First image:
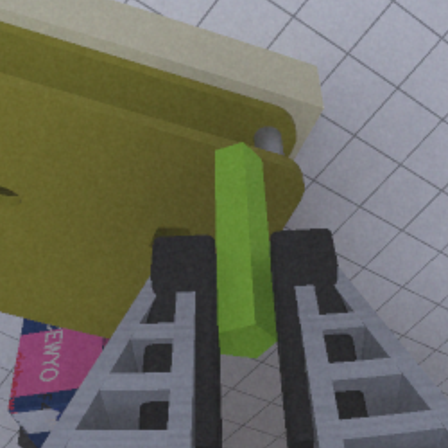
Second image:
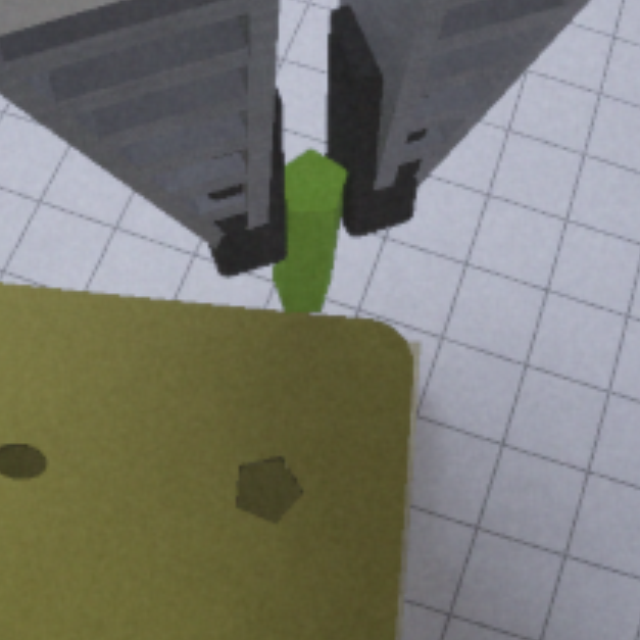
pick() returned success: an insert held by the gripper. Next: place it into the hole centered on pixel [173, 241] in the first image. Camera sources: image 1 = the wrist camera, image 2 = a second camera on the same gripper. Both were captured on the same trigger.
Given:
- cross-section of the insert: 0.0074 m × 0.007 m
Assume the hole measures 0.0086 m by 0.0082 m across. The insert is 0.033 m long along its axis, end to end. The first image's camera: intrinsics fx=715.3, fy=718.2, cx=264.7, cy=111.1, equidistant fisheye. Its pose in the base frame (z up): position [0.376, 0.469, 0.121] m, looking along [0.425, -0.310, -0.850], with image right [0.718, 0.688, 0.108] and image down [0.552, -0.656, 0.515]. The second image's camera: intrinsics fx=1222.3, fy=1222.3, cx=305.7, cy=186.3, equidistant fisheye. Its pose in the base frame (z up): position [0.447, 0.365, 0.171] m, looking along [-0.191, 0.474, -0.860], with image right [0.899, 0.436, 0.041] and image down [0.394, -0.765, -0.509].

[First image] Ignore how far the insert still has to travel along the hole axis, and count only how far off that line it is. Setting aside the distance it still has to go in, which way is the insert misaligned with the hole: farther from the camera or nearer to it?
Nearer
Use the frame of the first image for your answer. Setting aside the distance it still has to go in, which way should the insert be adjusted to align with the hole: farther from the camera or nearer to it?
Farther
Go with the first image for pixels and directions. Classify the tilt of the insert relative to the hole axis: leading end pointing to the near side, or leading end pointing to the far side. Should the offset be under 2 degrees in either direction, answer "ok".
ok
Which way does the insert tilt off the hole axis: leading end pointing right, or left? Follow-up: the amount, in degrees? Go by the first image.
0.0 degrees
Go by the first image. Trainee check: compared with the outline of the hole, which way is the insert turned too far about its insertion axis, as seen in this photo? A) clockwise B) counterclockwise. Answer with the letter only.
B
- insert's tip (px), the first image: [236, 161]
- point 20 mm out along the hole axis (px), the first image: [169, 334]
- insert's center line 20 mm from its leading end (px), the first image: [241, 261]
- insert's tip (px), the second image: [302, 289]
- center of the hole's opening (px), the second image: [267, 488]
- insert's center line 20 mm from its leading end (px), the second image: [307, 229]
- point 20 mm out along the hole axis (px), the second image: [267, 457]
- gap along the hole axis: 4.3 mm
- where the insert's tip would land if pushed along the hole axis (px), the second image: [301, 300]
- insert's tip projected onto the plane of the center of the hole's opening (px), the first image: [235, 143]
